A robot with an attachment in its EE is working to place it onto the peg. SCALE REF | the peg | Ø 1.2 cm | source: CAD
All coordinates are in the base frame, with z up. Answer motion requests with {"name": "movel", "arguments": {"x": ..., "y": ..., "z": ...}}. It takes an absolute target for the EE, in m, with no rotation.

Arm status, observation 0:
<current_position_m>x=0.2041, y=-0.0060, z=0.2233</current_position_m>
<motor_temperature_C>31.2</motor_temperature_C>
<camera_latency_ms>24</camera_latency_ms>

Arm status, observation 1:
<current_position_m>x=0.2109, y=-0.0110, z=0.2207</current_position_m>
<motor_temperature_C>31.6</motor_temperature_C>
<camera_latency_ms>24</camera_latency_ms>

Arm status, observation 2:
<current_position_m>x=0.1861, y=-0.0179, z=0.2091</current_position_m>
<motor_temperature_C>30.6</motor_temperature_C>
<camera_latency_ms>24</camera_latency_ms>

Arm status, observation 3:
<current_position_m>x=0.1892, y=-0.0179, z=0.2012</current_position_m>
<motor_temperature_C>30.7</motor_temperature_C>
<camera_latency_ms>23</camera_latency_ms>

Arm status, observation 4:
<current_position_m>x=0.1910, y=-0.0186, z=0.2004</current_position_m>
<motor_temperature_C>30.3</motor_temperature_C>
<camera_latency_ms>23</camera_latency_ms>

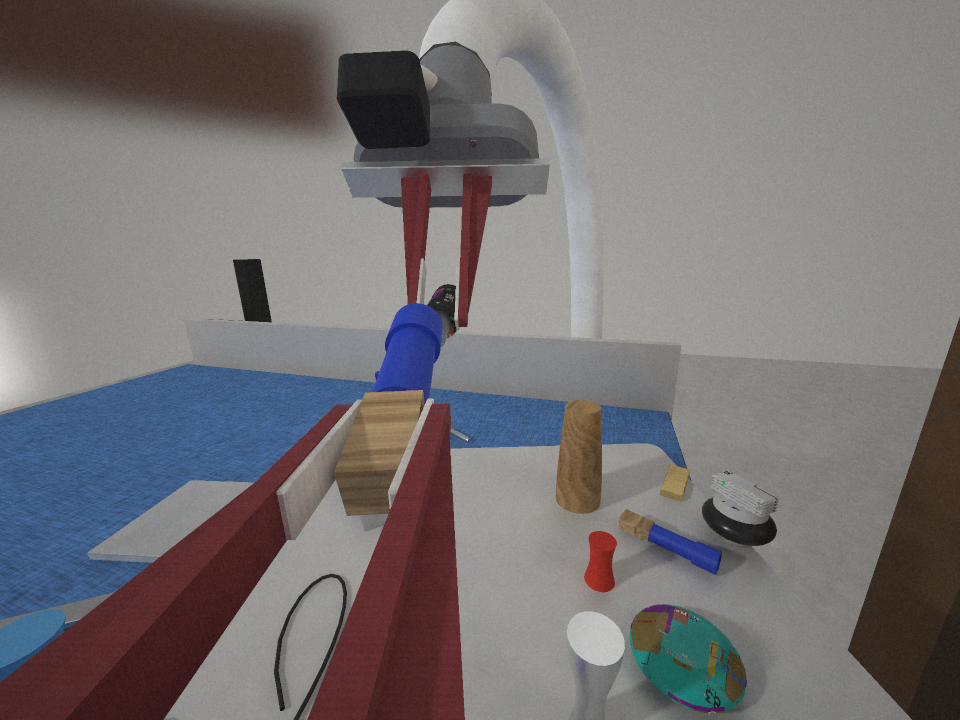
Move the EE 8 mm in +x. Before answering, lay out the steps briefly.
Now at x=0.1910, y=-0.0186, z=0.2004
Move by x=0.0080, y=0.0000, z=0.0000
x: 0.1910 + 0.0080 = 0.1990
y: -0.0186 + 0.0000 = -0.0186
z: 0.2004 + 0.0000 = 0.2004
Final answer: {"name": "movel", "arguments": {"x": 0.1990, "y": -0.0186, "z": 0.2004}}
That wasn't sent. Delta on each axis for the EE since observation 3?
x=0.0018, y=-0.0007, z=-0.0008
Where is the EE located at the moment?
x=0.1910, y=-0.0186, z=0.2004
